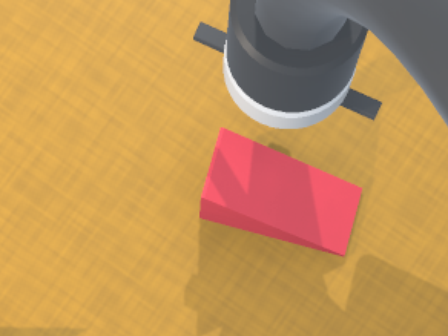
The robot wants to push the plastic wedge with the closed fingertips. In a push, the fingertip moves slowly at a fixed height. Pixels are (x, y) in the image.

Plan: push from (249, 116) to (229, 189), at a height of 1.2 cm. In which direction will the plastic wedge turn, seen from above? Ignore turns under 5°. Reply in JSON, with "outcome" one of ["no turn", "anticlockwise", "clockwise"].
{"outcome": "anticlockwise"}

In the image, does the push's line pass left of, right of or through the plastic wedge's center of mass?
Left of it
